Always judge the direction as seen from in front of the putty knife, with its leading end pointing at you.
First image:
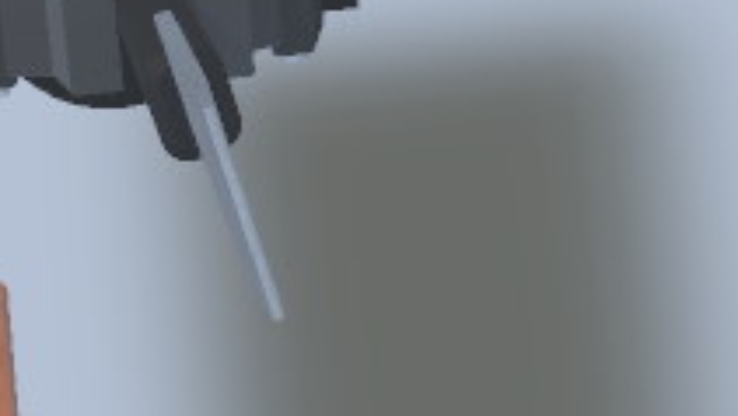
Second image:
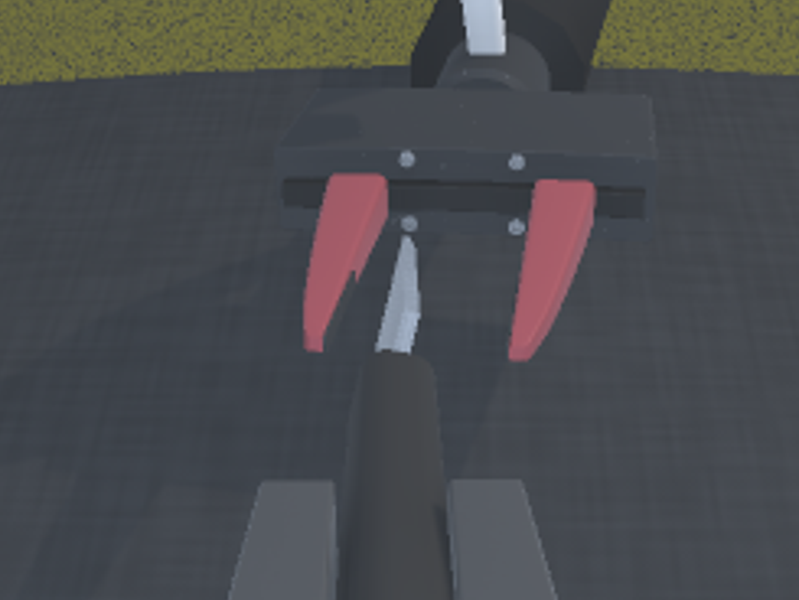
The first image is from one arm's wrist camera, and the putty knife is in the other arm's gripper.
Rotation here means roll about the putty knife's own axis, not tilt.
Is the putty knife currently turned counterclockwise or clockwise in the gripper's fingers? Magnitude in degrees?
counterclockwise, 13°
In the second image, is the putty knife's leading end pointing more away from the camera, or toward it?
away
